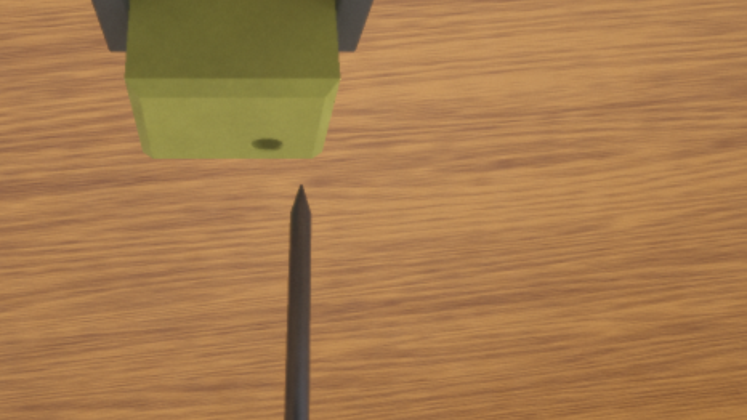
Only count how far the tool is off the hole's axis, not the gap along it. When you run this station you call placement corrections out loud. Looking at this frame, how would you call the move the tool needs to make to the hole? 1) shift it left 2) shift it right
1
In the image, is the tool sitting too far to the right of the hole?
Yes
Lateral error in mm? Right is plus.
4 mm
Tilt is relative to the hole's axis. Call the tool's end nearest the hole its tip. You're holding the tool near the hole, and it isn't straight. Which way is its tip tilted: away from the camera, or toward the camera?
away
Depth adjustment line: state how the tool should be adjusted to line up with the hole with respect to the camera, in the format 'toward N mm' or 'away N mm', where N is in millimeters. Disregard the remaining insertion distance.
away 15 mm
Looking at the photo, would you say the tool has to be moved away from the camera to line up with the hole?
Yes
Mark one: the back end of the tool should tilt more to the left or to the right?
right
